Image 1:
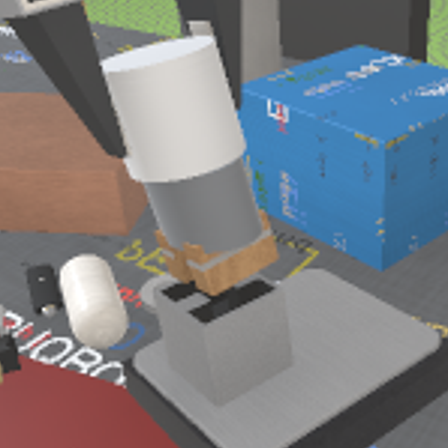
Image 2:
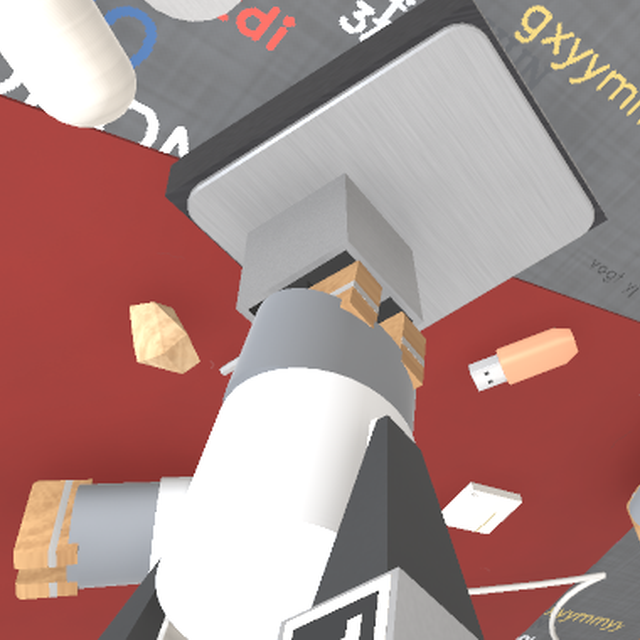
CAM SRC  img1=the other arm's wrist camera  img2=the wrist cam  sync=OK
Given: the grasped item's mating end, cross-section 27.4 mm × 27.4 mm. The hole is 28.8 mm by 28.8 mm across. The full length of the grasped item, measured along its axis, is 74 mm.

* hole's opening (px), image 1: (217, 290)
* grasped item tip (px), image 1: (224, 268)
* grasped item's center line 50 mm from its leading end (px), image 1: (177, 130)
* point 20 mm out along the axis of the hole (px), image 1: (208, 239)
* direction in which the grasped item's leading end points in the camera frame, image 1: [0.22, 0.86, 0.46]
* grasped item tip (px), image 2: (347, 323)
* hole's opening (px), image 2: (333, 315)
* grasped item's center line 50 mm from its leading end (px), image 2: (311, 485)
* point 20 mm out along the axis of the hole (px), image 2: (334, 371)
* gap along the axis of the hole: 6.5 mm
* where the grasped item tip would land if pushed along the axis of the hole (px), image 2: (346, 306)
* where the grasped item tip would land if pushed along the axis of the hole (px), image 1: (227, 284)
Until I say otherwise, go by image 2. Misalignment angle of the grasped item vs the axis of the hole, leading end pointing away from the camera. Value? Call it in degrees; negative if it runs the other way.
4
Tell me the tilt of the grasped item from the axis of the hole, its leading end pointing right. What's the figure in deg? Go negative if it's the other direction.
9
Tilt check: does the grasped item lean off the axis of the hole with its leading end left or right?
right
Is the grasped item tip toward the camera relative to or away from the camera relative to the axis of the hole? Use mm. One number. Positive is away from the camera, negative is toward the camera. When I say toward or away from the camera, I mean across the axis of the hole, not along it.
-2.9
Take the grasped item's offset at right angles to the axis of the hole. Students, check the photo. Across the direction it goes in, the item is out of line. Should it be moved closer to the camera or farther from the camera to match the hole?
Farther
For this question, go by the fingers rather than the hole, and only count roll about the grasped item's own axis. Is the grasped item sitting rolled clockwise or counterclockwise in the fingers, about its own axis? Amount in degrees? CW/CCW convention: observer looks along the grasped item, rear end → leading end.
0°
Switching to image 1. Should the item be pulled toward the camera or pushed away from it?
pulled
